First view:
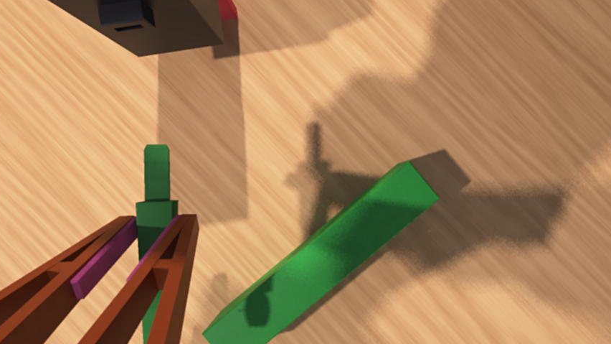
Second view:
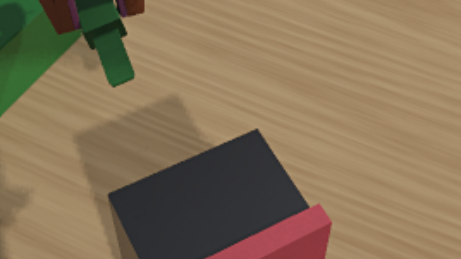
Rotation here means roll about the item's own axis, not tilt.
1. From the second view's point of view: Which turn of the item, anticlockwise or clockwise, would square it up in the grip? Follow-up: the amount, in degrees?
clockwise, 12 deg
